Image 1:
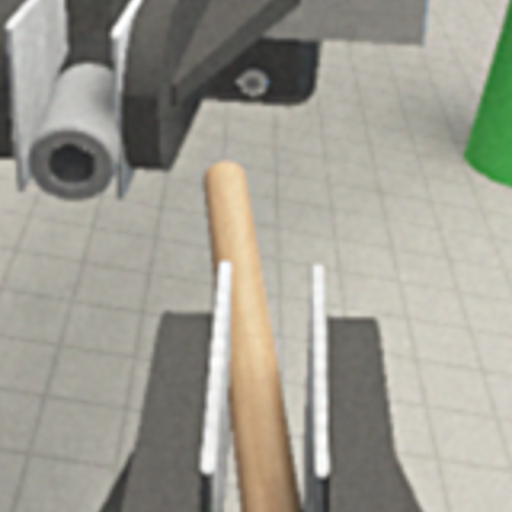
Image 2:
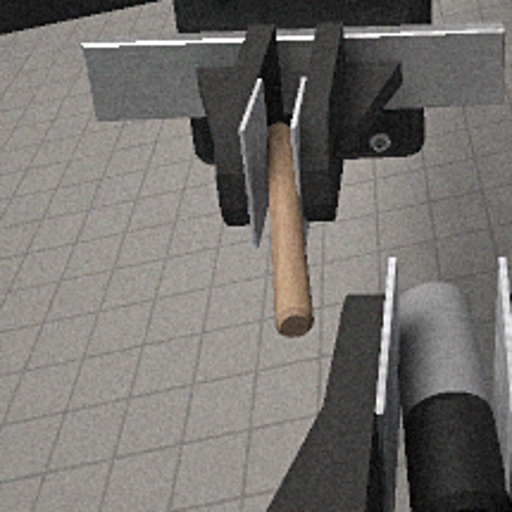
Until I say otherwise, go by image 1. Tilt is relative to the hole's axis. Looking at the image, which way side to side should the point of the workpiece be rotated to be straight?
Right

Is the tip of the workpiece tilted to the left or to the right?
The tip is tilted to the left.

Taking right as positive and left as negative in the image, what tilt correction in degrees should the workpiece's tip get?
6°

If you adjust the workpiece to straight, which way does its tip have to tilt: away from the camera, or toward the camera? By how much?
Away from the camera, 4 degrees

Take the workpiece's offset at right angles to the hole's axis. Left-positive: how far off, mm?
-18.1 mm
